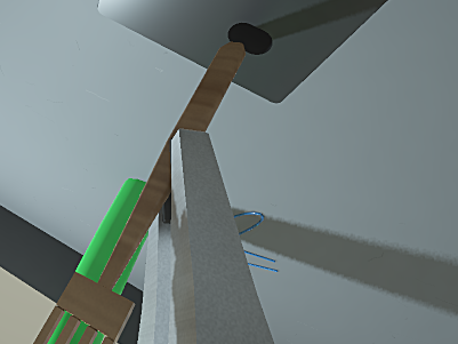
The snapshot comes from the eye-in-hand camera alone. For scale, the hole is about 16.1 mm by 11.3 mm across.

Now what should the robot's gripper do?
Twist the gripped fork handle 27.8 degrees clockwise, as seen from its back end. Move the gripped fork handle 3 mm right and 3 mm closer to the camera. Then guide it straight in.
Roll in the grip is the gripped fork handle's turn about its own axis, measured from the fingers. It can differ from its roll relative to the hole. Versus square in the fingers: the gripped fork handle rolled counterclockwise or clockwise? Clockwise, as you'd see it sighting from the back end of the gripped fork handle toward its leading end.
Counterclockwise
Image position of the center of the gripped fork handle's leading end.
(235,45)
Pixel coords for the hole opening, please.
(249,39)
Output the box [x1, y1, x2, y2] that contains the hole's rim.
[227, 22, 272, 54]
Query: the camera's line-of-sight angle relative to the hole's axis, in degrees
39.9 degrees
